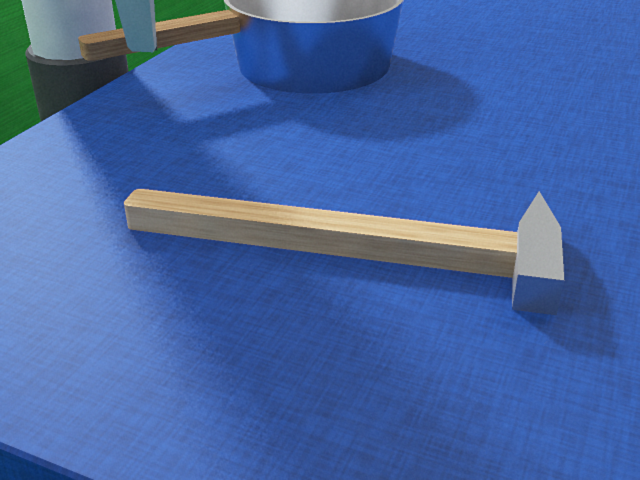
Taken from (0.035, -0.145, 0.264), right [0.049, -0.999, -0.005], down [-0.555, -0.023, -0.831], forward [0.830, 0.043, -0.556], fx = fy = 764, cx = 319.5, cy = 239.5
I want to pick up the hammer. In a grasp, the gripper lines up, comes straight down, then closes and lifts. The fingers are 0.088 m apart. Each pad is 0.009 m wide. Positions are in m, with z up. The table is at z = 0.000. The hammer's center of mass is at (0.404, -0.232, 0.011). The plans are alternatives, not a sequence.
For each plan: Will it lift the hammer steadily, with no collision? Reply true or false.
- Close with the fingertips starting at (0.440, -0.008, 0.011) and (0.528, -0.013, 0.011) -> false
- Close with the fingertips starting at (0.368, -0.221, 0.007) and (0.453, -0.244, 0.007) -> true
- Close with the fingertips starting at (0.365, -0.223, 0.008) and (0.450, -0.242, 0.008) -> true
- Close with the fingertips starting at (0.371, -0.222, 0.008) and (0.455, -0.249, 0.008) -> true
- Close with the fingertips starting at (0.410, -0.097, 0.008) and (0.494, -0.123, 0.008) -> false
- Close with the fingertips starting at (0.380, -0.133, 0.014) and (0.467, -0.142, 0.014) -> false
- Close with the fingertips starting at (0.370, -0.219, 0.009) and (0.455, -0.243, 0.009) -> true
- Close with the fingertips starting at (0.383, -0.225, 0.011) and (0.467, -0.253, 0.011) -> true
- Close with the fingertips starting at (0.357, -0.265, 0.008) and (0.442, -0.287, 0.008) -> false
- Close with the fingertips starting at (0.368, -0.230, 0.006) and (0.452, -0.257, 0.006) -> false
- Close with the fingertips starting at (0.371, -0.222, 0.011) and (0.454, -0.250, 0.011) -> true
